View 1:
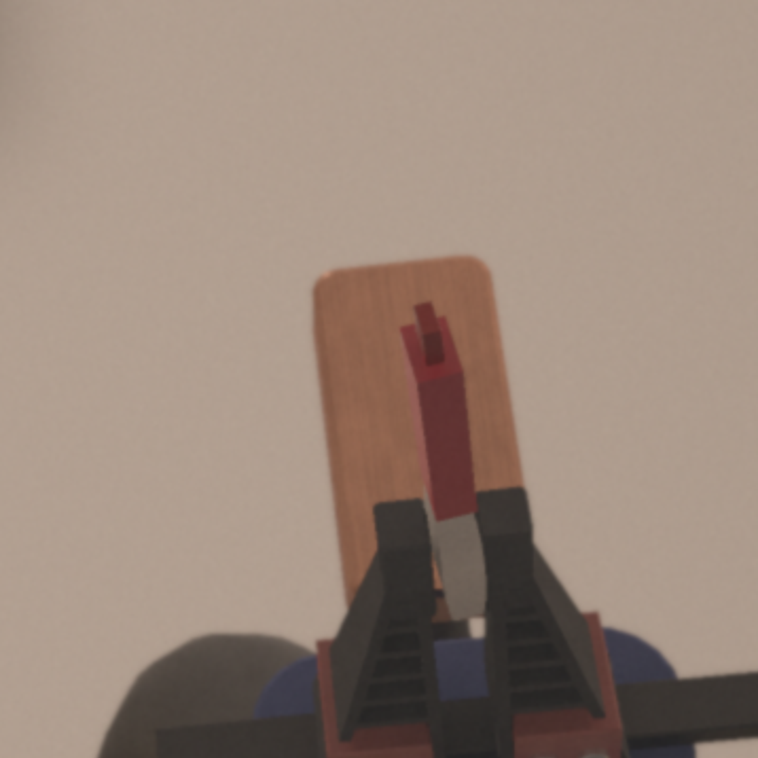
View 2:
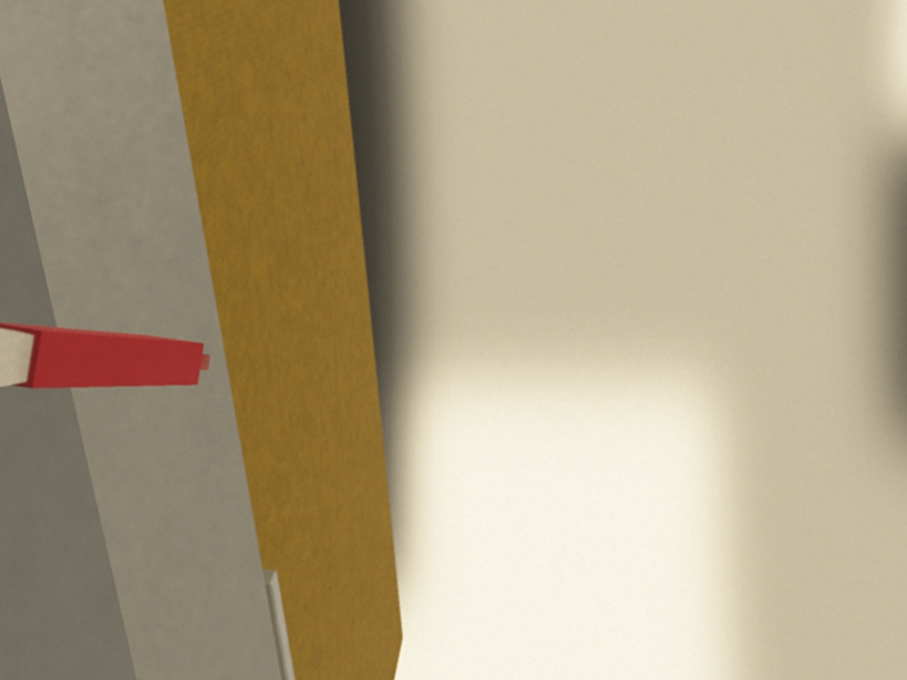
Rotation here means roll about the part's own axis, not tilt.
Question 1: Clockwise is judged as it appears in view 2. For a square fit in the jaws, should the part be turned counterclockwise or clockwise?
counterclockwise
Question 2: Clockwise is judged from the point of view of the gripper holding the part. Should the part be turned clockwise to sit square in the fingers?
no
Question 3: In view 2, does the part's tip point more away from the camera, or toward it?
away
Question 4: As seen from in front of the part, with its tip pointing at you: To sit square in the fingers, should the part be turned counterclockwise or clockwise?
clockwise
